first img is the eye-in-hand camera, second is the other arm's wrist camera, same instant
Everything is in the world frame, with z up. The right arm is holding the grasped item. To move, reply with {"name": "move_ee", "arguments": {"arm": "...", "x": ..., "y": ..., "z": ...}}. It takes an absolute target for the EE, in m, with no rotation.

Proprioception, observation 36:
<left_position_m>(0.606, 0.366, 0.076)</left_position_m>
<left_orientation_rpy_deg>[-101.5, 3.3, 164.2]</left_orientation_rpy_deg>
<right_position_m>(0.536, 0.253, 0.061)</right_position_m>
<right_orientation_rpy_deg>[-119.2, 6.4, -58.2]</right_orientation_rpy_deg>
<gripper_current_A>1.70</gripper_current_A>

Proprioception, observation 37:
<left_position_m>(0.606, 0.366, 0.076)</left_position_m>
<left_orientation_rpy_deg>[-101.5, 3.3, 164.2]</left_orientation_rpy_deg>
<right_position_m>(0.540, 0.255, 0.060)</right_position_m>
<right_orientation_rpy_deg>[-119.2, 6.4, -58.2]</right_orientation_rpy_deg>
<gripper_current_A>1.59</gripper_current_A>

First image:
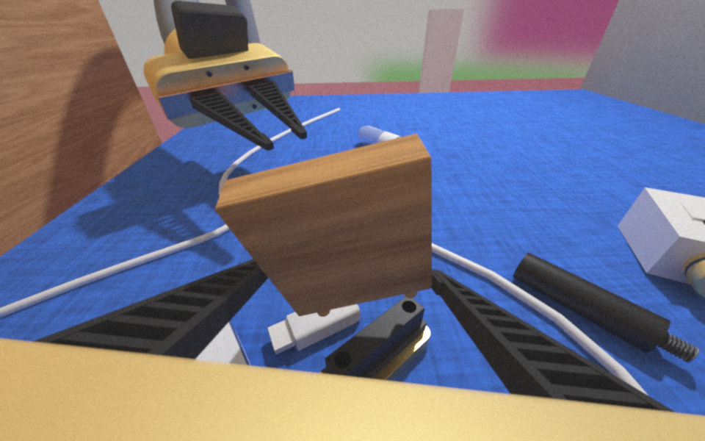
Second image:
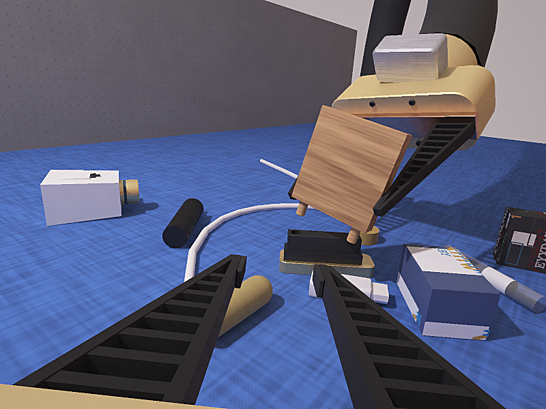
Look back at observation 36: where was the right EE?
(0.536, 0.253, 0.061)
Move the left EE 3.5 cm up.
{"name": "move_ee", "arguments": {"arm": "left", "x": 0.606, "y": 0.366, "z": 0.111}}
